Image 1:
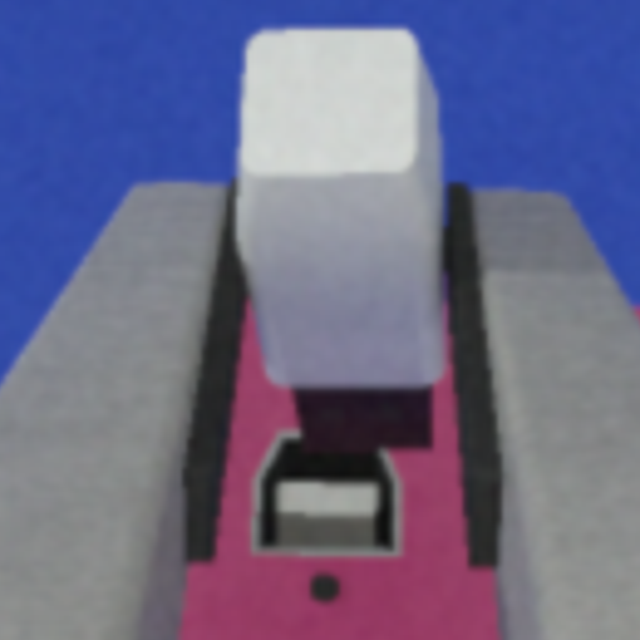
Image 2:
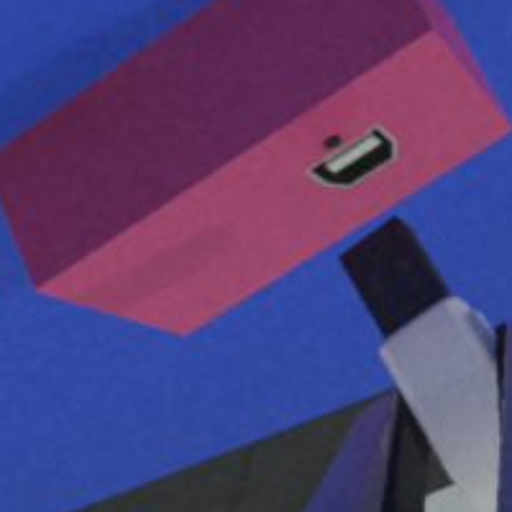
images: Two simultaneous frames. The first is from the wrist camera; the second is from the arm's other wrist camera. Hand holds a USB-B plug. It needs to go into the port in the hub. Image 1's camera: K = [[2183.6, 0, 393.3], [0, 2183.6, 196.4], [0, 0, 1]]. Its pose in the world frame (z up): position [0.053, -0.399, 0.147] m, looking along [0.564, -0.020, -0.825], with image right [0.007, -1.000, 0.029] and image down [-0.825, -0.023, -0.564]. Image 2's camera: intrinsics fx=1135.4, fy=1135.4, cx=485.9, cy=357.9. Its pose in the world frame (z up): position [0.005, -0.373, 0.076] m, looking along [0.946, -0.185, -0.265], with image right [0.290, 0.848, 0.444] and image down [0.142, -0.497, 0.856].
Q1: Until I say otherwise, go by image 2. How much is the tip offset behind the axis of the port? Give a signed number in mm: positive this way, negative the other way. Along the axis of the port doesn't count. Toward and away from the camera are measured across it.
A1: +2
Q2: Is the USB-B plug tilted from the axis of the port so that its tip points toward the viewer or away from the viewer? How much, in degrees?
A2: 4° away
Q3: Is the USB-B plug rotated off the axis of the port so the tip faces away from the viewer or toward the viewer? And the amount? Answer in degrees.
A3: 4° away
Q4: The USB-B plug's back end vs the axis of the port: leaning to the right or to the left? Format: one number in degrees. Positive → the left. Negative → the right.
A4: -4
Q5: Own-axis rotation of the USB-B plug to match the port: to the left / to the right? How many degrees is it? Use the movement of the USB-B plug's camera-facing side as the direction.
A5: 0°
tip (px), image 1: [369, 400]
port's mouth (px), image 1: [327, 493]
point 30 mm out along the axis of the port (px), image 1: [329, 244]
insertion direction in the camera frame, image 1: [-0.03, 0.56, 0.83]
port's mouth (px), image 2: [357, 160]
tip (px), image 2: [379, 244]
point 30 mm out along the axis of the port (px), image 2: [475, 391]
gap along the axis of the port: 9 mm
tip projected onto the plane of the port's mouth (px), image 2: [345, 177]
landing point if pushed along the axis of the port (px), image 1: [366, 467]
